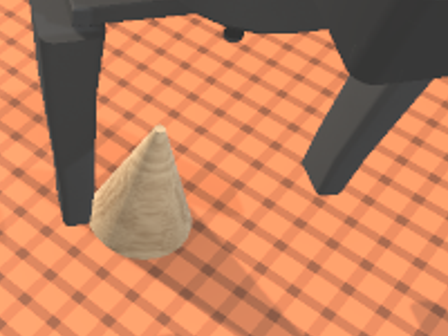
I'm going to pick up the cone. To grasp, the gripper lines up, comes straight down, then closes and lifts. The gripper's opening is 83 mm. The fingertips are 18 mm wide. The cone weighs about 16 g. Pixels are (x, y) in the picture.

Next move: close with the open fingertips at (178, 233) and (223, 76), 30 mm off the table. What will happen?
A finger catches its edge, and pushes it aside.
